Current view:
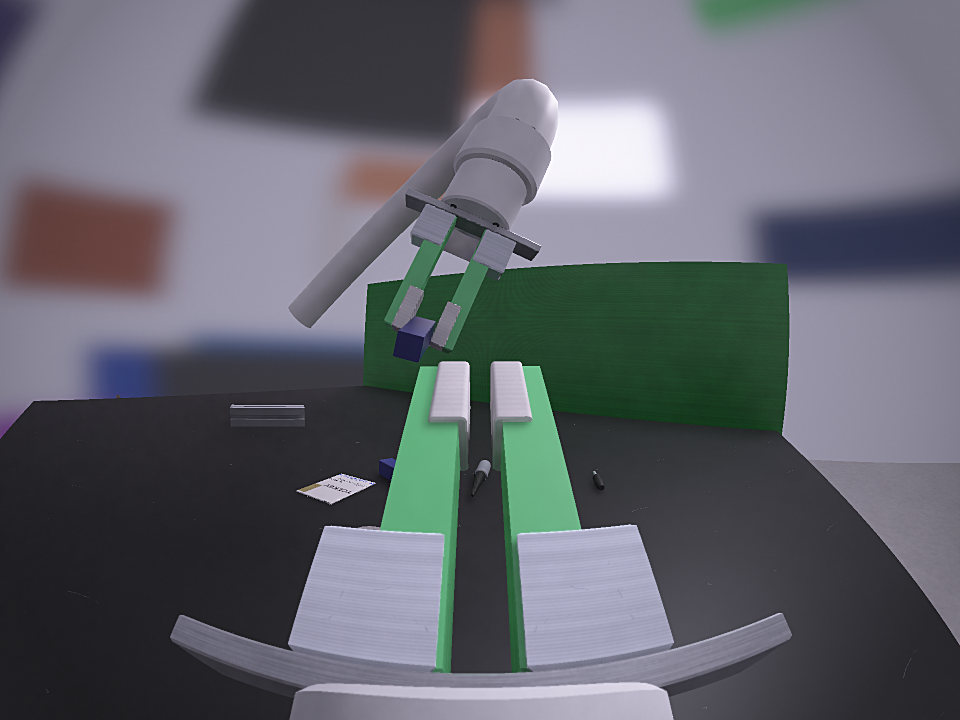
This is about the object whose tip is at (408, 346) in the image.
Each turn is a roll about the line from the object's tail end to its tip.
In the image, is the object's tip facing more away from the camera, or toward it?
toward
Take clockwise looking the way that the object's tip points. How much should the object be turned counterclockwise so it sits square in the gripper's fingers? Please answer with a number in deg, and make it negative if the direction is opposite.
9
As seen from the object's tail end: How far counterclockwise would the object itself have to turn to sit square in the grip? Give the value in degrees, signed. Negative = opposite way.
9
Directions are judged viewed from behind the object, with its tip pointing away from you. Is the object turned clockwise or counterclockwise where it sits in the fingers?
clockwise
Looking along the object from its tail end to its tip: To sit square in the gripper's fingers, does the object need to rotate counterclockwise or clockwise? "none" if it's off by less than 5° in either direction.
counterclockwise
